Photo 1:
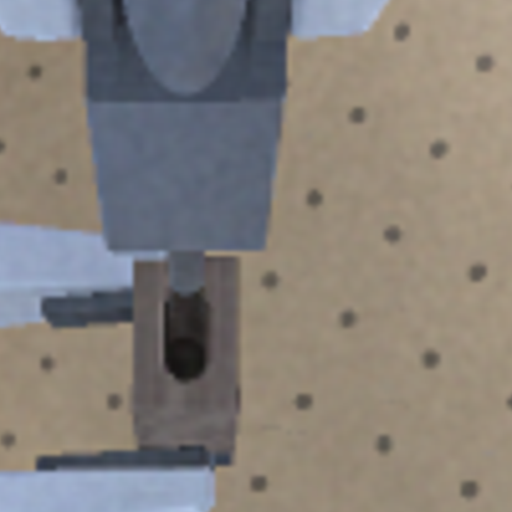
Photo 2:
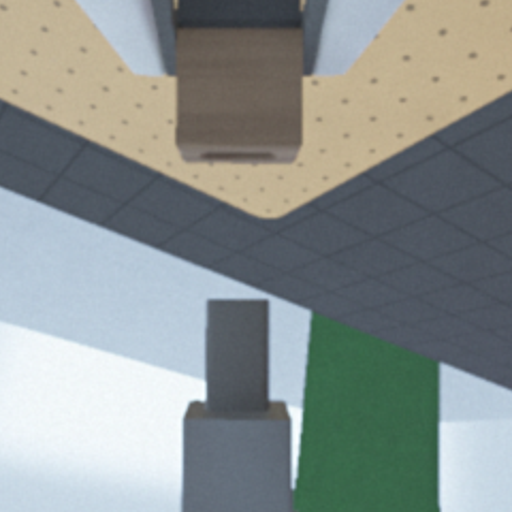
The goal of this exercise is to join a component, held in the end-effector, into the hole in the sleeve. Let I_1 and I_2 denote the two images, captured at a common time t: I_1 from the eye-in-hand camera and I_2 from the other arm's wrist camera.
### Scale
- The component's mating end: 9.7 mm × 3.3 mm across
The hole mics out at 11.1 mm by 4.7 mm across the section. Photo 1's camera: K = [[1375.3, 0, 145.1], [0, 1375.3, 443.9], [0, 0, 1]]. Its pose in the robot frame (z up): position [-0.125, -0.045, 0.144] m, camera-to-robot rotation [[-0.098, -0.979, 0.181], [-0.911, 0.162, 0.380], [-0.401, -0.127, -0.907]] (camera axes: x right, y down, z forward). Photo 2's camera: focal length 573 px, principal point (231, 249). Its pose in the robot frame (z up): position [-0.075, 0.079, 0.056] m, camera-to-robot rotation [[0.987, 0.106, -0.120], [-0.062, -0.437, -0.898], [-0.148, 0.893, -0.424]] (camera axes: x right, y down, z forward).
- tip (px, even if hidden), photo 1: (185, 248)
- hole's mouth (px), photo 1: (185, 331)
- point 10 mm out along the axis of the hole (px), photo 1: (185, 296)
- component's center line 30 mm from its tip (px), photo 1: (185, 79)
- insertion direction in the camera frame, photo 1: [0.03, 0.28, 0.96]
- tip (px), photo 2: (237, 298)
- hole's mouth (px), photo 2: (238, 156)
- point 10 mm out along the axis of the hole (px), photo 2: (238, 221)
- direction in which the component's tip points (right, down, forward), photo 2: [0.01, -1.00, 0.06]
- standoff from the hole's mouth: 21.7 mm
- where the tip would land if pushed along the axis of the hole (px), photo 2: (238, 156)
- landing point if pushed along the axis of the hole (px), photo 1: (185, 331)
